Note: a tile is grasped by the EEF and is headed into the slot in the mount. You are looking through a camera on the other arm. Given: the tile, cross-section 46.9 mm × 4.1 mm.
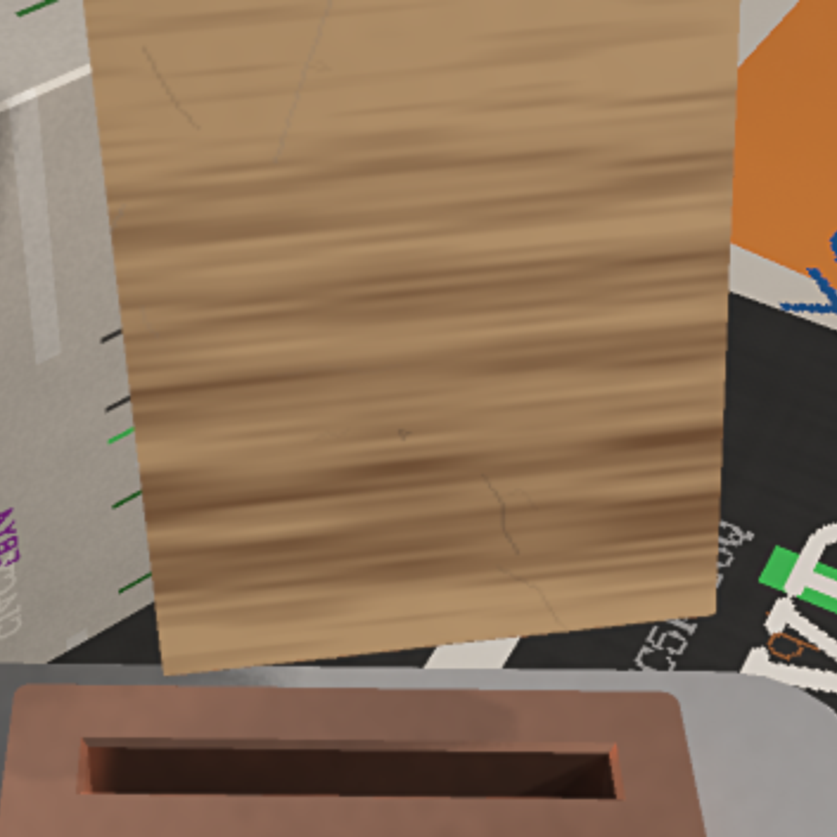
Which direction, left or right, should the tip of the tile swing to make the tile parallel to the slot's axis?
Left
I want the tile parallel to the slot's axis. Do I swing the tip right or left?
Left
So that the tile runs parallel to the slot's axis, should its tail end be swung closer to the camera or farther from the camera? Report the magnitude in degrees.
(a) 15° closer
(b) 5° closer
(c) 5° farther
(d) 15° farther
a
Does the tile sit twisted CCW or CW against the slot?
It sits twisted 6° CCW.
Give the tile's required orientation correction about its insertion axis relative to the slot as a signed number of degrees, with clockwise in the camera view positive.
6°
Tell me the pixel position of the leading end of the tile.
[437, 635]
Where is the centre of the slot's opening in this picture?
[350, 768]
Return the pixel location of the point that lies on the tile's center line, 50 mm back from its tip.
[414, 34]
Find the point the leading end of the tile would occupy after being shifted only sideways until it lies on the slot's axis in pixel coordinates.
[360, 630]
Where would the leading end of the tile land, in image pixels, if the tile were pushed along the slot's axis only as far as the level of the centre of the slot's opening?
[422, 773]
